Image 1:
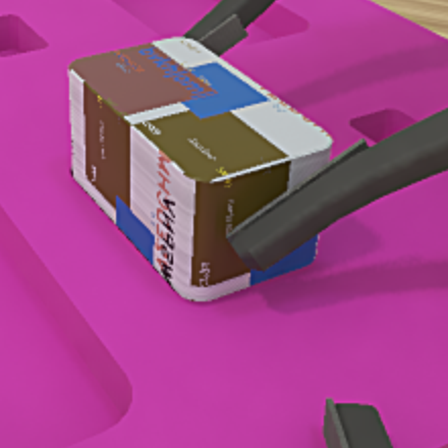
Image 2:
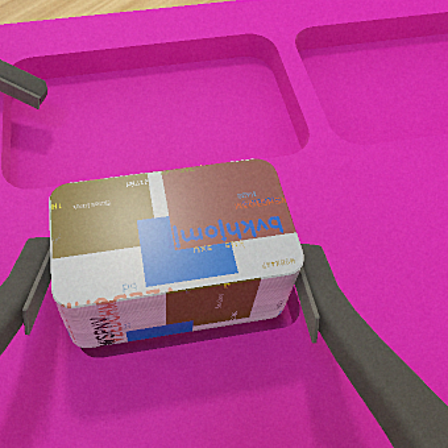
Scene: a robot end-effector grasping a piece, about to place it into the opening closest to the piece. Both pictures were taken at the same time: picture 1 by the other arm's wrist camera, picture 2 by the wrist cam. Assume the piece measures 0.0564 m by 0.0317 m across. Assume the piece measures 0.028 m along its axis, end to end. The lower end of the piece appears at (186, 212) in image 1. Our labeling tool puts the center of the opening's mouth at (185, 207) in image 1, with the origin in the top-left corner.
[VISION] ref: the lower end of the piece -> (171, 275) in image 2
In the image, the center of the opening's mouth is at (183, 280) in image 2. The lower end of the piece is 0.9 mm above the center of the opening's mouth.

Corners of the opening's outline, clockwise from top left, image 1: (61, 165), (183, 132), (328, 255), (188, 306)
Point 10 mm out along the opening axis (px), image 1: (187, 168)
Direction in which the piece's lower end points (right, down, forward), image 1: [-0.01, 0.82, 0.57]
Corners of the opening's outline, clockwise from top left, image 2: (71, 240), (271, 211), (305, 324), (78, 361)
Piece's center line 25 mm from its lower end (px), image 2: (172, 231)
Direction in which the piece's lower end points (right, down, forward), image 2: [-0.01, 0.61, 0.79]
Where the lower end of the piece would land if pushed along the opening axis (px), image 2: (171, 276)
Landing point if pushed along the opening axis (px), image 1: (186, 215)
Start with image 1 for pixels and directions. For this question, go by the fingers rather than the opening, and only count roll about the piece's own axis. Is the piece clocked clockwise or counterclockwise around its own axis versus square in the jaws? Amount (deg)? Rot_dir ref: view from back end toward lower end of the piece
Counterclockwise, 11 degrees
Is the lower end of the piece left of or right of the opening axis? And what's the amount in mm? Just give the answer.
Right, 0.2 mm
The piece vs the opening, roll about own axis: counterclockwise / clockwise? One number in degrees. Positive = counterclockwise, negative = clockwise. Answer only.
0
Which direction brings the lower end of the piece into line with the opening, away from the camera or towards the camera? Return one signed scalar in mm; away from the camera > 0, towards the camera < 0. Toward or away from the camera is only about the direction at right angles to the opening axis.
+3.2
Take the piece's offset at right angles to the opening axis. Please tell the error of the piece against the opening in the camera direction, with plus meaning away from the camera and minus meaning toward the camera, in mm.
-3.2 mm
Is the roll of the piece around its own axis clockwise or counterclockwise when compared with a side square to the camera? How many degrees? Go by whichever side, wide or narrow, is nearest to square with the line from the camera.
Counterclockwise, 32 degrees
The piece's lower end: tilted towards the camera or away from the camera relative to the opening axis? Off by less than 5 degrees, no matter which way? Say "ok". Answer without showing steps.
ok
